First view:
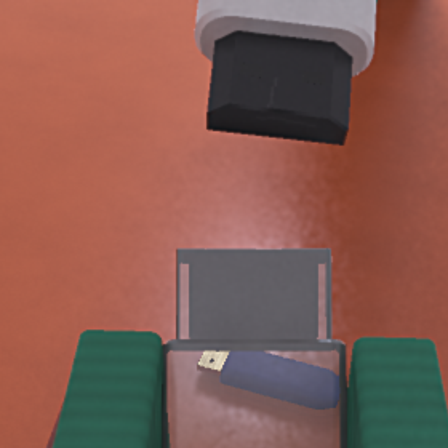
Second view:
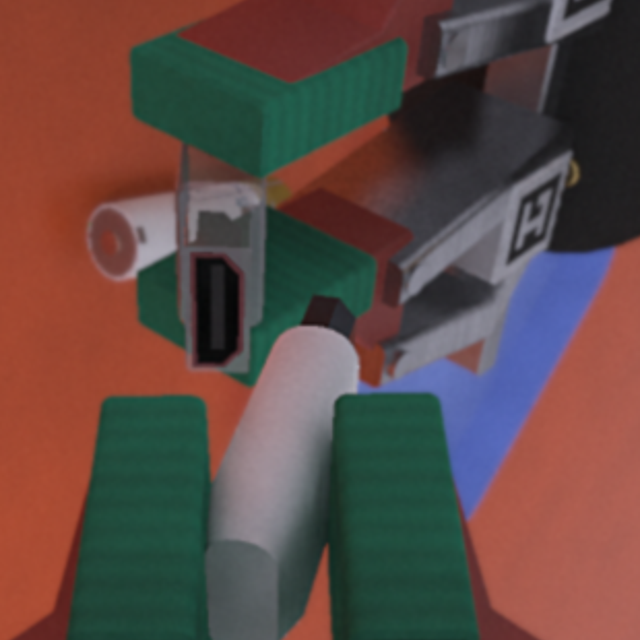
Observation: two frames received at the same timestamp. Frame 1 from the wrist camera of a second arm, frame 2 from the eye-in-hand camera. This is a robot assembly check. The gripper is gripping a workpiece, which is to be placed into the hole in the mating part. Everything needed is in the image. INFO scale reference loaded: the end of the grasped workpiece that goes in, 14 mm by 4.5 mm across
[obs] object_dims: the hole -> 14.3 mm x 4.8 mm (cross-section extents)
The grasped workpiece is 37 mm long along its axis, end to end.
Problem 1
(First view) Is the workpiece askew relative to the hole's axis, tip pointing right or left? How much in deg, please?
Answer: left, 4.5°
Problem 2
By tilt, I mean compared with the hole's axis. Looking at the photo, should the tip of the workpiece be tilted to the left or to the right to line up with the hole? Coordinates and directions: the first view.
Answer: To the right.
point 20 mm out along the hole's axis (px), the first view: [252, 80]
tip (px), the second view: [332, 355]
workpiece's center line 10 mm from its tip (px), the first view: [284, 41]
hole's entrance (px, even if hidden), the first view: [253, 256]
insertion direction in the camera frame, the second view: [0.01, -0.73, 0.69]
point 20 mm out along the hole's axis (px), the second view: [211, 433]
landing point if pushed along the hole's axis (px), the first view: [278, 225]
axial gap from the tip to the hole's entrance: 10.0 mm
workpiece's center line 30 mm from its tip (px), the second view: [262, 543]
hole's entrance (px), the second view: [217, 312]
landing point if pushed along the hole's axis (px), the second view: [329, 299]
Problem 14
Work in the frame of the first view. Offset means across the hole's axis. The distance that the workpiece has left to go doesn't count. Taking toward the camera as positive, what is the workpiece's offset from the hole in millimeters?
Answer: 12.1 mm
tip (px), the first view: [277, 125]
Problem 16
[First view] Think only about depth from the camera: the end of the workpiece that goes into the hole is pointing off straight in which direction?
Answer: Toward the camera
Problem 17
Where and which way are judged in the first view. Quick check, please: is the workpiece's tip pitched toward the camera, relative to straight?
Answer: Yes
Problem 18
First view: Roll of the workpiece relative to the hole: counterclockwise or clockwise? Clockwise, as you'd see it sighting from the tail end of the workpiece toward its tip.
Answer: counterclockwise
